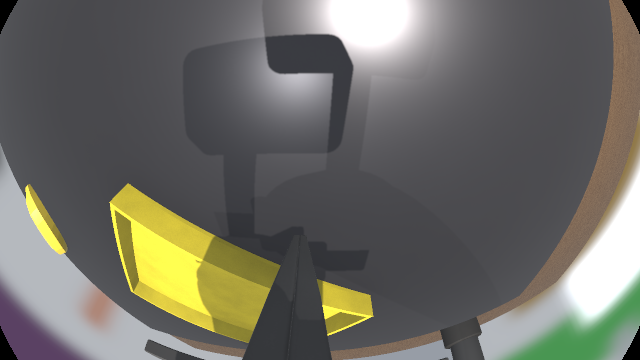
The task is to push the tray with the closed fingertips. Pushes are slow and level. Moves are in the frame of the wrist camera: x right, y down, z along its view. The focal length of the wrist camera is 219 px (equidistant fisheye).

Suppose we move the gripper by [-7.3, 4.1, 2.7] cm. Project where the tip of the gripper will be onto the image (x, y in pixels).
[211, 275]

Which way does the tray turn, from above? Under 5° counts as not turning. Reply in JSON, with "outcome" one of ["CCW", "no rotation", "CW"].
{"outcome": "CCW"}
